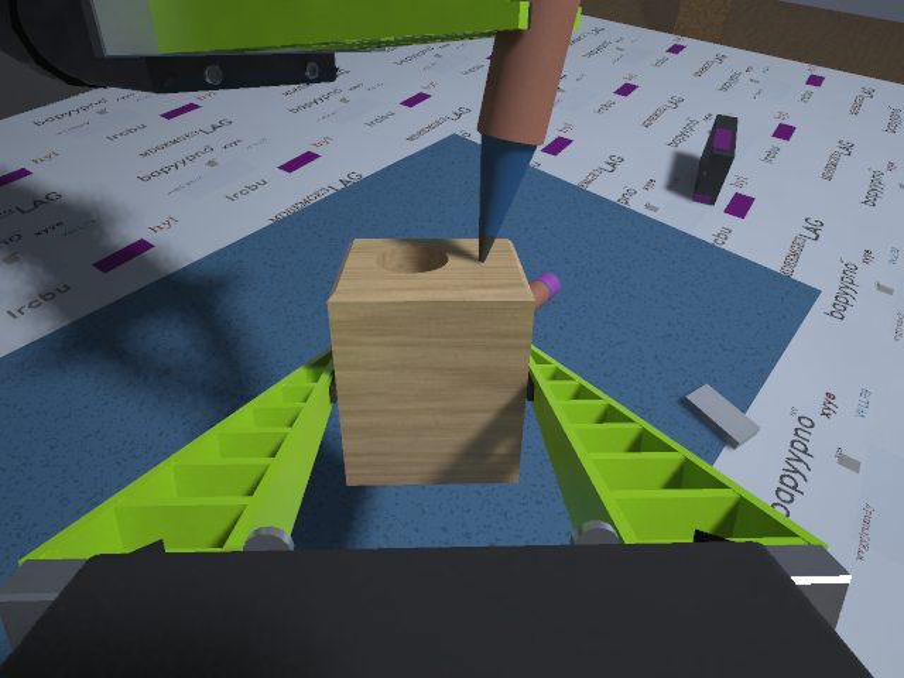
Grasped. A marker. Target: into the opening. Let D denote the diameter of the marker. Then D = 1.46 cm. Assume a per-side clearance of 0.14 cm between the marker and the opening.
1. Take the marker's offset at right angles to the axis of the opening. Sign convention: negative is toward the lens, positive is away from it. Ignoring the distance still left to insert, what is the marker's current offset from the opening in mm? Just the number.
-1.7

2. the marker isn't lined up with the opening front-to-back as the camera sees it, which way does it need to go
back, away from the camera

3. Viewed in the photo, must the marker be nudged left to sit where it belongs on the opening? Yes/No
Yes

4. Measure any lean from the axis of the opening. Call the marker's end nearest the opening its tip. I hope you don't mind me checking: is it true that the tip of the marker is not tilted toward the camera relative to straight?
No

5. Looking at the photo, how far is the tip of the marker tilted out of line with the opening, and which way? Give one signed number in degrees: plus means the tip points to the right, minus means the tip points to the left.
-10°

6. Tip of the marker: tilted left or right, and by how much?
Left by 10°

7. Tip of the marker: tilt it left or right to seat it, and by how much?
Right by 10°
